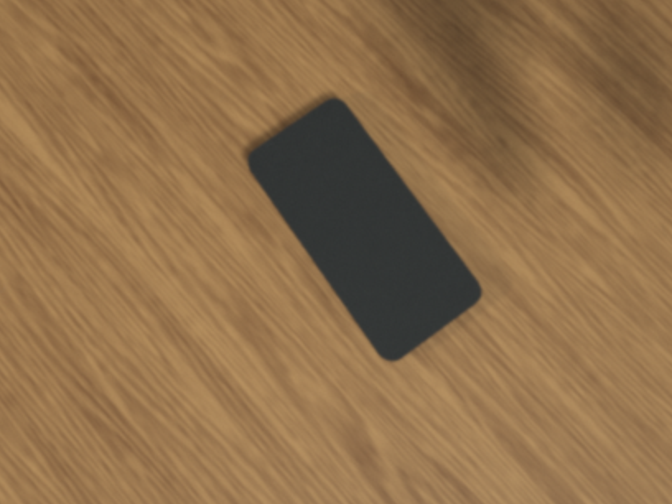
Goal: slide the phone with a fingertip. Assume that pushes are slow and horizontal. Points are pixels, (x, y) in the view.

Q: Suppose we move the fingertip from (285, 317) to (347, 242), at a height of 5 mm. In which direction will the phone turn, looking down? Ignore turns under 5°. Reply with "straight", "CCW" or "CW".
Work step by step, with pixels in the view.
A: In the view, it goes mostly up.
The center of mass is at (361, 225).
The push's line passes through the center of mass.
Pushing up, through the center of mass, slides it with almost no turn.
Answer: straight
